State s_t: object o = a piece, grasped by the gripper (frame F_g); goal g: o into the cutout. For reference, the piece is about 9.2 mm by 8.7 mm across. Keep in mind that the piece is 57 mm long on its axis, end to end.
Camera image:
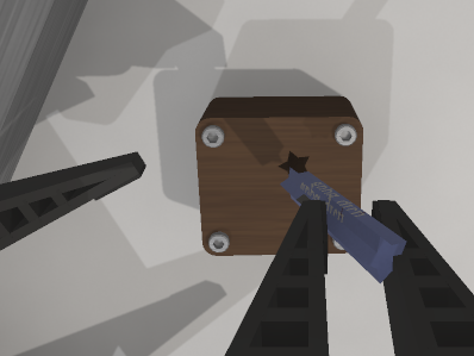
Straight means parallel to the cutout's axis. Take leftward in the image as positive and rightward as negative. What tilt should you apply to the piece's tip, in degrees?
-16.3°

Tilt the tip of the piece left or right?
Right

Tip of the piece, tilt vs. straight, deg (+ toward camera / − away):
-7.5°
